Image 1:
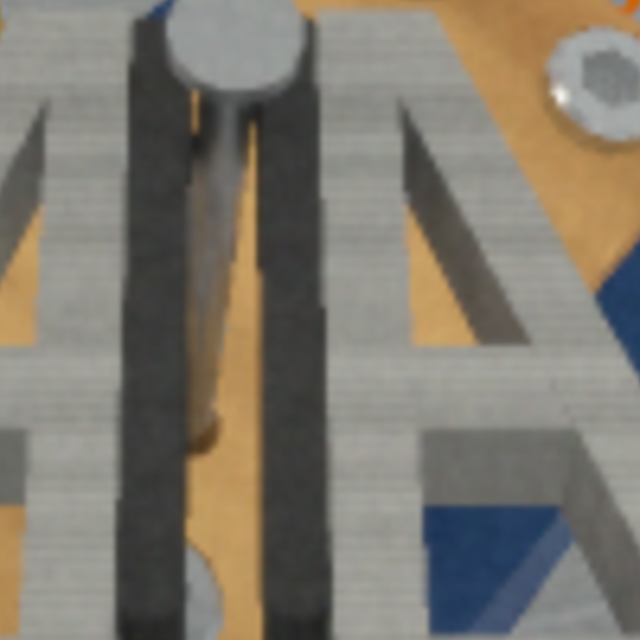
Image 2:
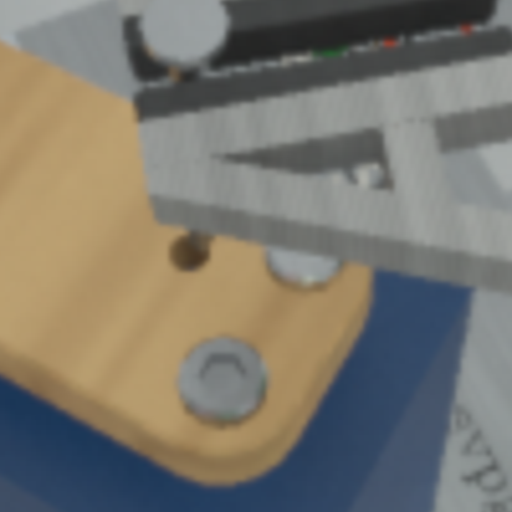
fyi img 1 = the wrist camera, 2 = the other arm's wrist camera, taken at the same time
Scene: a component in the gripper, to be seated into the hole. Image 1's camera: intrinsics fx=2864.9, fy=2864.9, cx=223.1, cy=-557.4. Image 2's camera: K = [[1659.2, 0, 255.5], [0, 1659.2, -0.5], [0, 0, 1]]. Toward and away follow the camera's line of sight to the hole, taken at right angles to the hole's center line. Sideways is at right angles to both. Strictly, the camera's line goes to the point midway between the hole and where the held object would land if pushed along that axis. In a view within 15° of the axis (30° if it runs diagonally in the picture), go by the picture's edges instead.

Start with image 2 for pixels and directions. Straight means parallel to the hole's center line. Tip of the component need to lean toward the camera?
Yes
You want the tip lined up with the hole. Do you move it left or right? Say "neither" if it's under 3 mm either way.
neither
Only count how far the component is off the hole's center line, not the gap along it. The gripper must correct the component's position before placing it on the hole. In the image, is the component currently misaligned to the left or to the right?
To the right
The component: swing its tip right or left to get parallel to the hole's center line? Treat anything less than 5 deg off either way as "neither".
neither
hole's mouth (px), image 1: [185, 423]
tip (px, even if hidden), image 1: [184, 444]
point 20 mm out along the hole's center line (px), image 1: [270, 216]
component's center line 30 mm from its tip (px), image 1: [226, 101]
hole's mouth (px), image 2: [189, 252]
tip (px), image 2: [202, 250]
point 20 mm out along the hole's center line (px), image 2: [175, 107]
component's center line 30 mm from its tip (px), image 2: [187, 63]
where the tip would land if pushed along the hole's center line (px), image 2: [202, 251]
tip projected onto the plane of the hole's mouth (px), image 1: [183, 445]
